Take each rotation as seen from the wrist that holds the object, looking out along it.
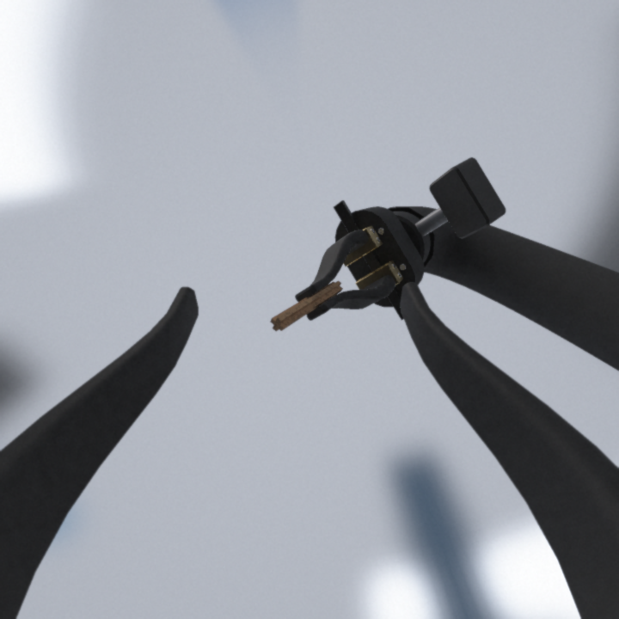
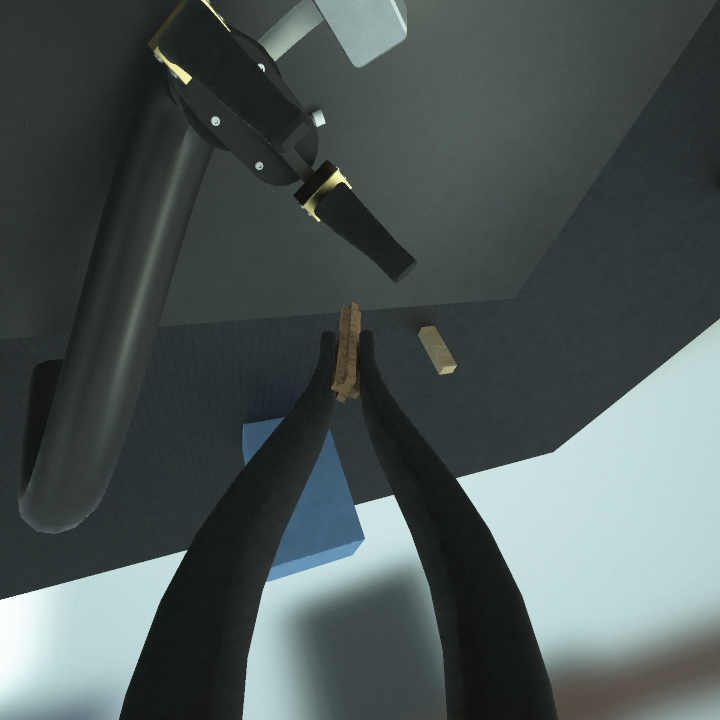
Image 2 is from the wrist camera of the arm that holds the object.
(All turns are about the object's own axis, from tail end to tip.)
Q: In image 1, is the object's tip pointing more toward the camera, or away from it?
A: toward

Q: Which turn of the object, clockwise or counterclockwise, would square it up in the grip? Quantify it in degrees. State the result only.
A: counterclockwise, 26.6°

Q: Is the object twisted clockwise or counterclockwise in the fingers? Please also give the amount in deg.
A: clockwise, 26.6°
